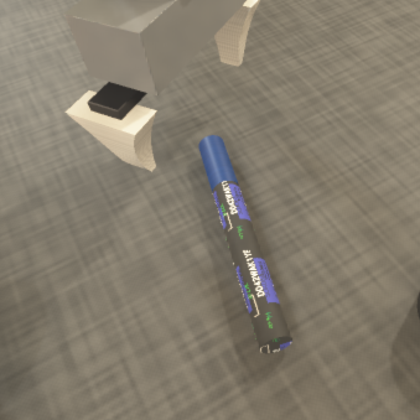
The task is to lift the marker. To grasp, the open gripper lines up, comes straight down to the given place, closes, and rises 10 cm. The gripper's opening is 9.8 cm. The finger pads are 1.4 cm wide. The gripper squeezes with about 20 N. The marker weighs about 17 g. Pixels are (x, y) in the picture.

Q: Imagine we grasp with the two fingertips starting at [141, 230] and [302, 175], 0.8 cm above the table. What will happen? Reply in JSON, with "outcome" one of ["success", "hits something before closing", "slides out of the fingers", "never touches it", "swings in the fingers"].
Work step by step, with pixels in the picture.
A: Way in: clear.
The fingers overlap it by 0.8 cm from their tips.
Width at the pads: 1.6 cm
Once gripped, the pads press on it about 5° from head-on.
Weight: about 17 g
Center of mass: [238, 229], 2.1 cm horizontally from the middle of where it's gripped
The pads can hold that.
Answer: {"outcome": "success"}
